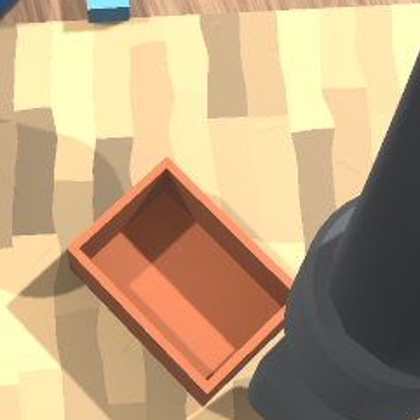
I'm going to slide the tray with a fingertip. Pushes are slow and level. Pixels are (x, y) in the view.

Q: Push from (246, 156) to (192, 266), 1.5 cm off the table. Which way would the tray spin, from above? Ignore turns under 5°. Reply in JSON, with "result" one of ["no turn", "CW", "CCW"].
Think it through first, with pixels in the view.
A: In the view, it goes mostly down.
The center of mass is at (184, 283).
The push's line passes through the center of mass.
Pushing down, through the center of mass, slides it with almost no turn.
Answer: {"result": "no turn"}
